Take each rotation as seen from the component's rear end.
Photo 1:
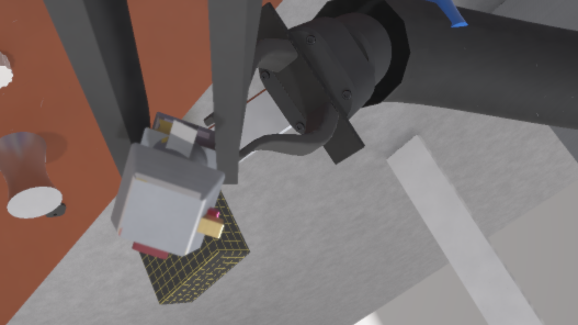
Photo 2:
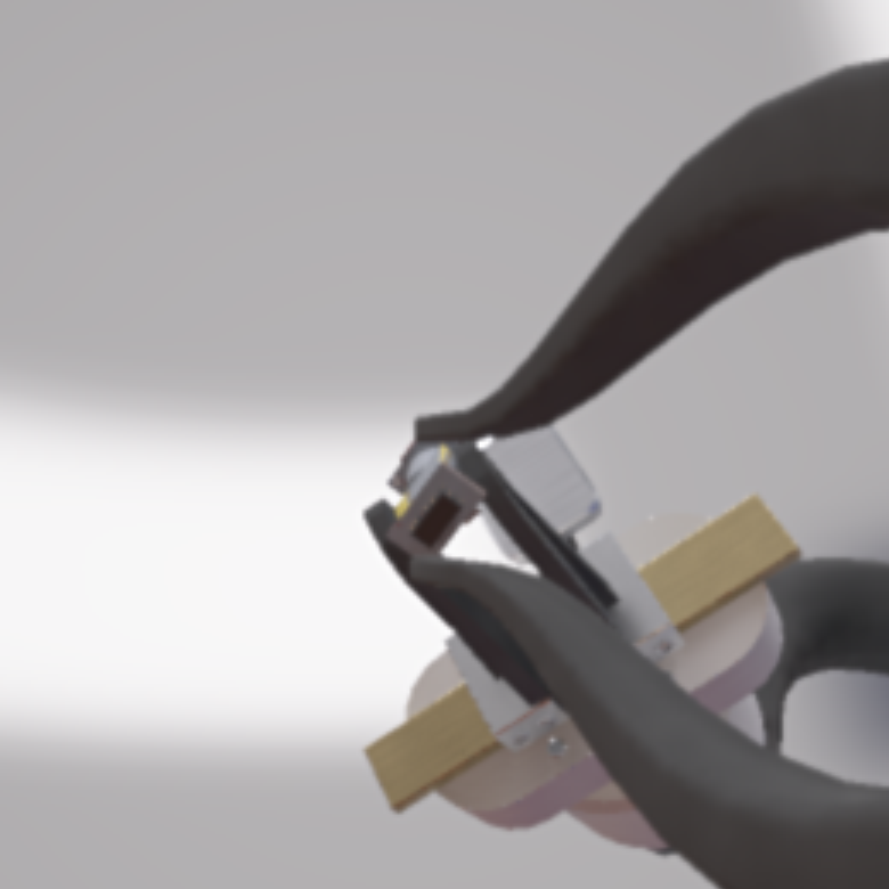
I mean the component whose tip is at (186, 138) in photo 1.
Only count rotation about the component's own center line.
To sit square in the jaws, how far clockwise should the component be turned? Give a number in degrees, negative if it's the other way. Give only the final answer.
-19
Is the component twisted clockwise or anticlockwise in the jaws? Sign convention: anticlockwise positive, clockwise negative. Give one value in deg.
-19
